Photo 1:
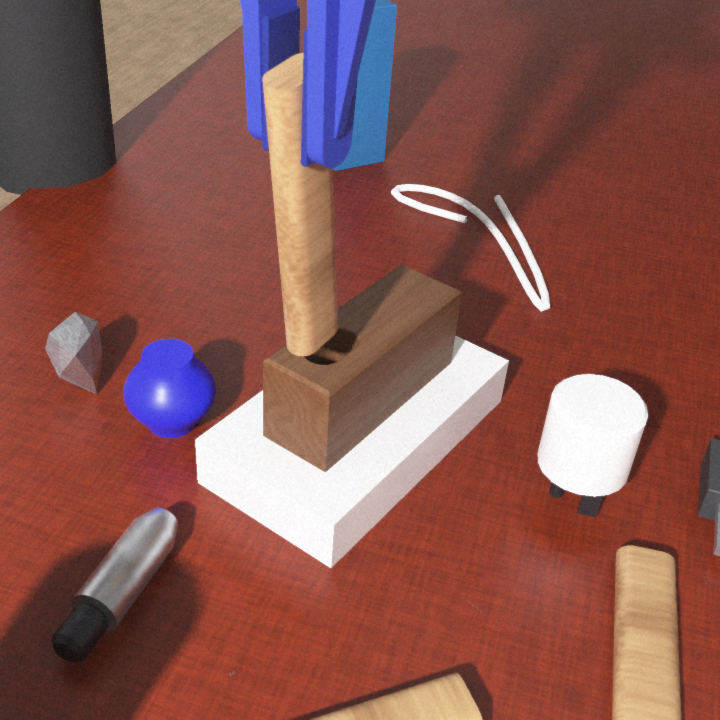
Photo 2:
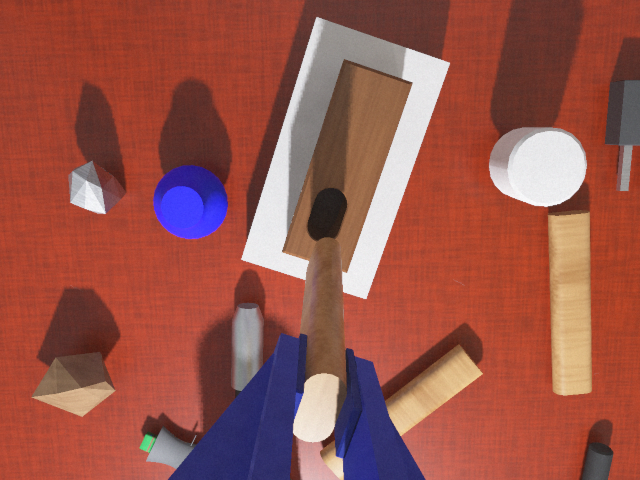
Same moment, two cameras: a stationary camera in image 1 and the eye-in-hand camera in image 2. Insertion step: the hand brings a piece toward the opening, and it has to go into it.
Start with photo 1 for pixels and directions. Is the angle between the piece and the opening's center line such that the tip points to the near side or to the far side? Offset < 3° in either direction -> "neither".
Far side
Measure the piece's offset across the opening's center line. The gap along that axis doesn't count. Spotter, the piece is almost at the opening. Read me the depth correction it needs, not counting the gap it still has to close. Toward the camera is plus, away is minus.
-13.1 mm
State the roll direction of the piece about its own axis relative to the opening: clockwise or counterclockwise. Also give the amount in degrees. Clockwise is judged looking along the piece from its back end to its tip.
0°
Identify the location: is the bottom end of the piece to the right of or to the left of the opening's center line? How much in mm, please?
5.9 mm left
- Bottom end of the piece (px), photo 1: [312, 336]
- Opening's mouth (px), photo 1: [331, 345]
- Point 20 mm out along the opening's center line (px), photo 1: [334, 292]
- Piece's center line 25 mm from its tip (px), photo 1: [308, 271]
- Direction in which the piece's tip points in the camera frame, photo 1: [0.01, 0.69, 0.72]
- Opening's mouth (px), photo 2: [327, 215]
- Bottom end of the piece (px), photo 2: [323, 260]
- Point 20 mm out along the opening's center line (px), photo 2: [327, 223]
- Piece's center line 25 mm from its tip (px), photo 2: [322, 290]
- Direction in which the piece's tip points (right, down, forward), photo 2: [0.02, -0.34, 0.94]
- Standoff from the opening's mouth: 13.2 mm
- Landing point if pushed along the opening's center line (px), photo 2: [323, 253]
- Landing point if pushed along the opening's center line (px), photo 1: [311, 370]
